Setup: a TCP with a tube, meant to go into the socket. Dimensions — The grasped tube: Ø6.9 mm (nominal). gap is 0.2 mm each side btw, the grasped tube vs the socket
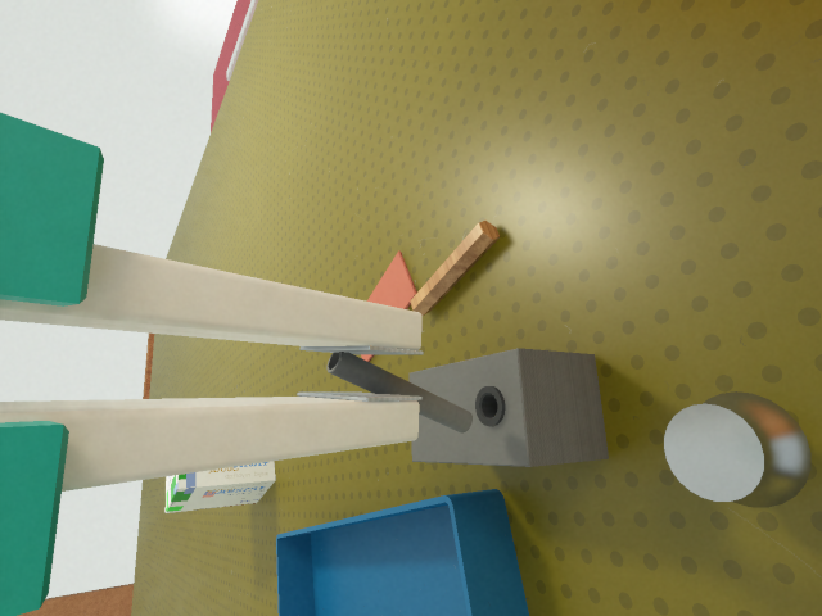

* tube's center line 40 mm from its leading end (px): (356, 371)
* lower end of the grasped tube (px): (464, 421)
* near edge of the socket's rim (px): (496, 405)
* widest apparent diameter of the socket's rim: 24 px
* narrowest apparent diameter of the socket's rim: 16 px
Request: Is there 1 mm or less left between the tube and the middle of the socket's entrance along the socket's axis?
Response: no
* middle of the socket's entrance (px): (488, 406)
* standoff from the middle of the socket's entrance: 9.3 mm
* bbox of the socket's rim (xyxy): [480, 394, 496, 418]
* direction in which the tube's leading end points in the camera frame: [0.76, 0.45, 0.47]
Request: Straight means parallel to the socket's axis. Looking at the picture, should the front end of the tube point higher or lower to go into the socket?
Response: higher
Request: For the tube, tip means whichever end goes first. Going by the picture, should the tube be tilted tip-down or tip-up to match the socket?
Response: tip-up
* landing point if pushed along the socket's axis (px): (487, 421)
